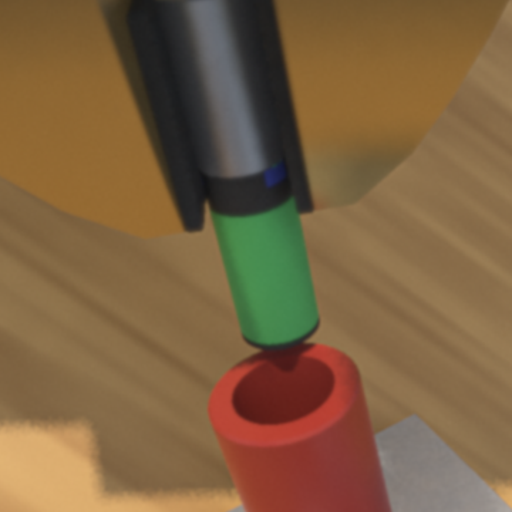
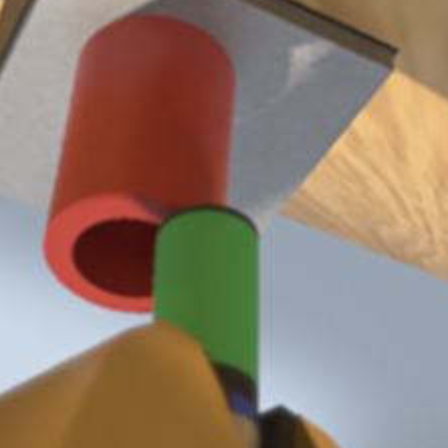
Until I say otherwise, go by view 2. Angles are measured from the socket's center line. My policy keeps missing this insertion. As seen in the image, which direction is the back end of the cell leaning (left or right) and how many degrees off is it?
Right, 2 degrees
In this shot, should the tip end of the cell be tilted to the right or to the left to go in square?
It should be tilted to the right.
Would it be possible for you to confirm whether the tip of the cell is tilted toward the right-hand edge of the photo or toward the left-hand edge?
It is tilted toward the left-hand edge.
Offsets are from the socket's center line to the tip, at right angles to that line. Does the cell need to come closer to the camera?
No.
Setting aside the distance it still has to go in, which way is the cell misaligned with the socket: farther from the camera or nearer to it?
Nearer
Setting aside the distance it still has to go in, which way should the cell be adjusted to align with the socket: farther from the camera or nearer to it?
Farther
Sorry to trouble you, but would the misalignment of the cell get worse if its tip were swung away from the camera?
No
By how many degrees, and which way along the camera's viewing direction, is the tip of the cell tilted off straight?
2° toward the camera
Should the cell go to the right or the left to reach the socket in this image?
The left
